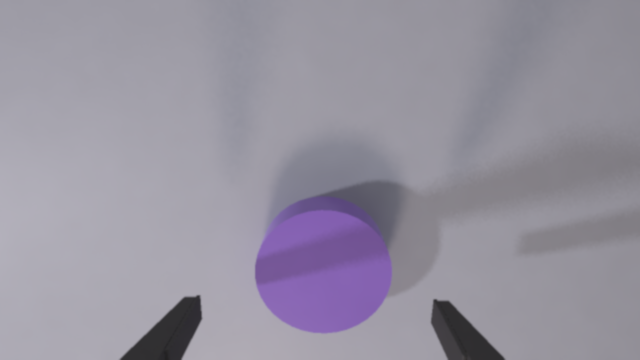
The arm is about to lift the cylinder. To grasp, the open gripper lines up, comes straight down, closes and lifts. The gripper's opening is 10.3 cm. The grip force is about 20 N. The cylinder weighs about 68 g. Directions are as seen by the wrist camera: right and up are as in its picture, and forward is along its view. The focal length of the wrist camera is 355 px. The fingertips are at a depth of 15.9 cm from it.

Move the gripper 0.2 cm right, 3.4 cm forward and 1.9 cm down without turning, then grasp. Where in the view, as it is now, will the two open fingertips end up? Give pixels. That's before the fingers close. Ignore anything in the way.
(227, 318) and (416, 321)

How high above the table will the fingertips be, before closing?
1.1 cm

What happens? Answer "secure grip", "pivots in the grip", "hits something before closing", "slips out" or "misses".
slips out

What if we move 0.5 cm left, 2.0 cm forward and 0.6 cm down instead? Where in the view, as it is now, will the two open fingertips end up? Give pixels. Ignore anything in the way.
(205, 303) and (410, 307)

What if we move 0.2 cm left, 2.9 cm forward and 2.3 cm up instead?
(216, 244) and (410, 247)

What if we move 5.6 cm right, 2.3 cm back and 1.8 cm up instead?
(327, 280) and (595, 284)

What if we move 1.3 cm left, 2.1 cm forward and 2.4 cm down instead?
(189, 338) and (392, 342)

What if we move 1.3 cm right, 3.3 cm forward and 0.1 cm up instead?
(245, 283) and (436, 287)
